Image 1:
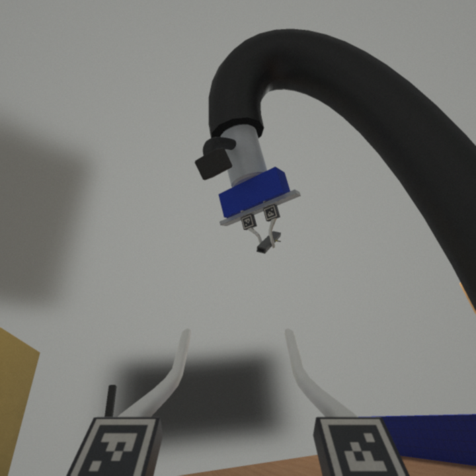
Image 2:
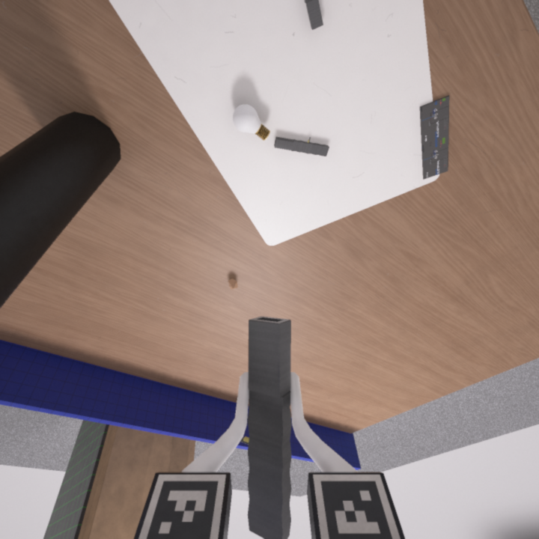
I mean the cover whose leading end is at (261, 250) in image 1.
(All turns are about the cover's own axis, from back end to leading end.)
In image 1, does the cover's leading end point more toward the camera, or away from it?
Toward

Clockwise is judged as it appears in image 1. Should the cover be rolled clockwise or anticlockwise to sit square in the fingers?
Anticlockwise
